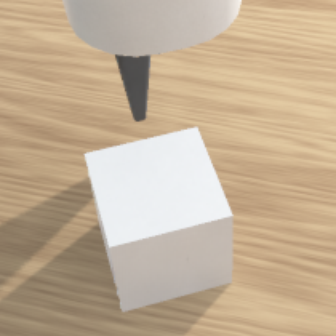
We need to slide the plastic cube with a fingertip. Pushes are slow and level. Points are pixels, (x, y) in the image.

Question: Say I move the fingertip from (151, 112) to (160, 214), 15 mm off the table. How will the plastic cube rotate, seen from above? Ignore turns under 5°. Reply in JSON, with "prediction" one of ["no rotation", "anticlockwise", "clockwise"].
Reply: {"prediction": "no rotation"}
